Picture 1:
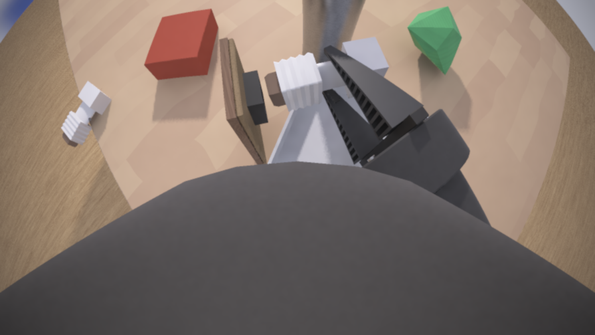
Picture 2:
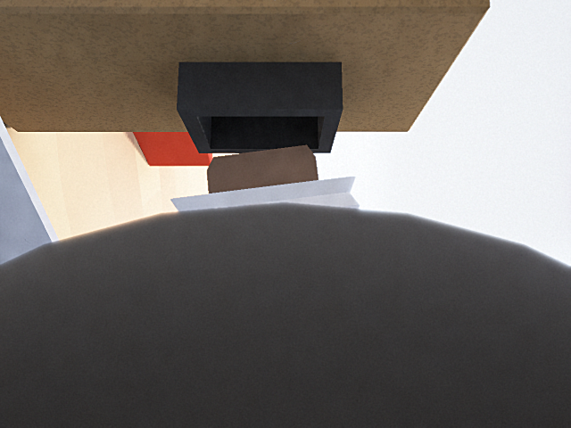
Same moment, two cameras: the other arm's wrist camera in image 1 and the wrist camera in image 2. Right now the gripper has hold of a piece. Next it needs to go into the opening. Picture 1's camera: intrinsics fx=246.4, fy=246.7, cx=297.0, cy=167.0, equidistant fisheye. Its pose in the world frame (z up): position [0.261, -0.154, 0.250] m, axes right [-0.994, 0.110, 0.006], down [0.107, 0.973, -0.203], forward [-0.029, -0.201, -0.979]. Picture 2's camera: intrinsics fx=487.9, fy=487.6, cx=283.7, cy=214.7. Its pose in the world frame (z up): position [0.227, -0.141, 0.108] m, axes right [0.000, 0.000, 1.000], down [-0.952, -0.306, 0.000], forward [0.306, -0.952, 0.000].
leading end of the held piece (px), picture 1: (269, 92)
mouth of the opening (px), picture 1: (263, 97)
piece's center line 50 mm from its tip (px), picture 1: (340, 73)
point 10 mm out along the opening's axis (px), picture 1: (277, 94)
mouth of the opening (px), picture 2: (262, 134)
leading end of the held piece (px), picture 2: (263, 160)
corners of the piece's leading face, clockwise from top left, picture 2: (213, 156), (306, 144), (307, 163), (225, 173)
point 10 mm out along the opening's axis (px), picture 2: (262, 179)
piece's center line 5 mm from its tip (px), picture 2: (265, 182)
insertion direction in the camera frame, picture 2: [0.00, -0.98, 0.21]
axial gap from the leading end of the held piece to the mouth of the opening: 4.7 mm
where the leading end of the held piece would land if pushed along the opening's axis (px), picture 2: (263, 139)
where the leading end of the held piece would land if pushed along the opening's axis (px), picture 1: (262, 93)
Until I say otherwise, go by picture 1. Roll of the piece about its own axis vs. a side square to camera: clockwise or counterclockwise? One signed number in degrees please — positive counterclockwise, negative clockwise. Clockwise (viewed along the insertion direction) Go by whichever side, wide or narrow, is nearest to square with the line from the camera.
-26
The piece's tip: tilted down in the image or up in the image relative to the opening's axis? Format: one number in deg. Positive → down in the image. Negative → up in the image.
5
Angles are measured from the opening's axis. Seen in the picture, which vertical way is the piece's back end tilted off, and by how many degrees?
Up, 5°
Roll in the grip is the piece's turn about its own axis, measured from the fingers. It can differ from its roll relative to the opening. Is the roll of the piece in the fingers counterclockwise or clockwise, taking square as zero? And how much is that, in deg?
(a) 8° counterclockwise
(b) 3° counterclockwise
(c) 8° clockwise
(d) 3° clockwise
b
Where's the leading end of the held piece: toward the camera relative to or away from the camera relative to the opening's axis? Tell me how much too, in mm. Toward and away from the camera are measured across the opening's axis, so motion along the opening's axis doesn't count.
away, 1.5 mm
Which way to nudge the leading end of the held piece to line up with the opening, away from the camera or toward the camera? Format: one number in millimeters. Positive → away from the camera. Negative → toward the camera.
-1.5
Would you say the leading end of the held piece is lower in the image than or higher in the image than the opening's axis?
higher
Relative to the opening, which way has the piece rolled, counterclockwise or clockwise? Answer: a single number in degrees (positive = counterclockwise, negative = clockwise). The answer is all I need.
4
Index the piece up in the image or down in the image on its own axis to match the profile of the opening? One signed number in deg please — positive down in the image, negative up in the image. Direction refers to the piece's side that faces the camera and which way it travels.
-4
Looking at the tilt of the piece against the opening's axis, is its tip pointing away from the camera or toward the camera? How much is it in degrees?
away, 5°
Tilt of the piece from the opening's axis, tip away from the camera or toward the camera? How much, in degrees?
away, 5°
